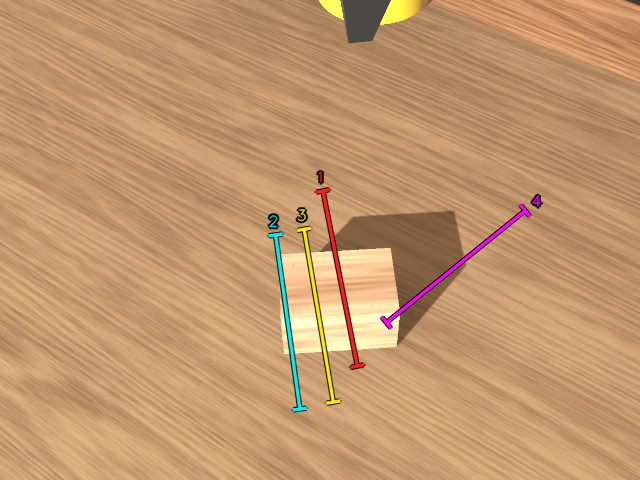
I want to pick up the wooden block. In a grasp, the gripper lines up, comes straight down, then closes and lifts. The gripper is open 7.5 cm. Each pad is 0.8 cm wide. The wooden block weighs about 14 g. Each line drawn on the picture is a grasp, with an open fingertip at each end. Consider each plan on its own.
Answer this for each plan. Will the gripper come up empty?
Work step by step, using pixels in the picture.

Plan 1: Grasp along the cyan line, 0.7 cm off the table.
Open fingertips: [275, 234] and [299, 409]
Way in: clear.
The fingers overlap it by 1.5 cm from their tips.
Width at the pads: 2.7 cm
Once gripped, the pads press on it head-on.
Weight: about 14 g
Center of mass: [337, 300], 1.9 cm horizontally from the middle of where it's gripped
The pads can hold that.
Answer: No

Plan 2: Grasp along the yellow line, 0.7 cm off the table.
Open fingertips: [304, 229] and [333, 402]
Way in: clear.
The fingers overlap it by 1.4 cm from their tips.
Width at the pads: 2.7 cm
Once gripped, the pads press on it head-on.
Weight: about 14 g
Center of mass: [337, 300], 0.7 cm horizontally from the middle of where it's gripped
The pads can hold that.
Answer: No
